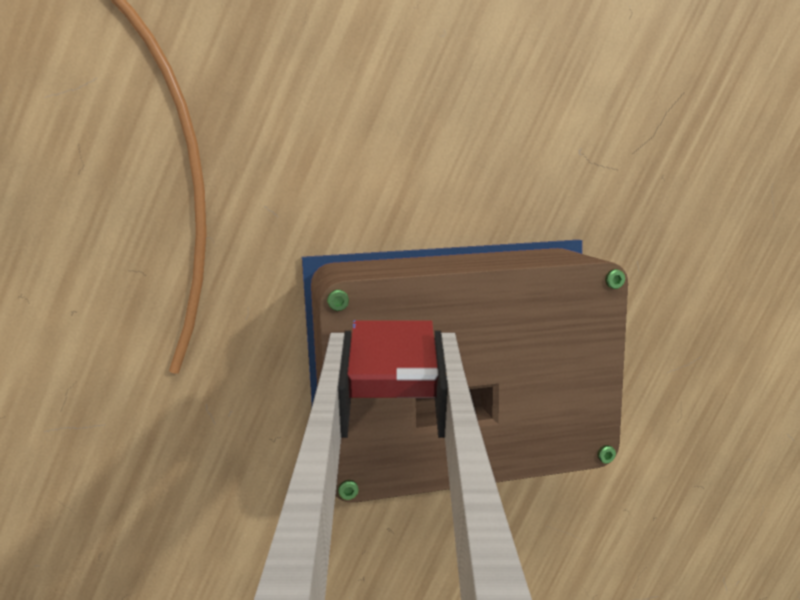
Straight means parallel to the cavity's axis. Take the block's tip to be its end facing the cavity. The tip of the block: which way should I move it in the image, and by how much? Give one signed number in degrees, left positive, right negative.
11.1°
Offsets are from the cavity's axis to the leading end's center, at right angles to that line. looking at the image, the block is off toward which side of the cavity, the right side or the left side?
the left side
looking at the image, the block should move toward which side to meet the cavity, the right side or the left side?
the right side
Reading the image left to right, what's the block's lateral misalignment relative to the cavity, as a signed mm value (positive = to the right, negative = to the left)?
-22.9 mm
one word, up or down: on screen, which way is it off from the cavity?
up
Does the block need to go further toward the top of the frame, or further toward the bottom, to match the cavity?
Further toward the bottom
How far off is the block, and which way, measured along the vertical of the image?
30.4 mm toward the top
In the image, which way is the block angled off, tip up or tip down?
Tip up
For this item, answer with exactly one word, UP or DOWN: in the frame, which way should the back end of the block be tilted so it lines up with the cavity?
UP
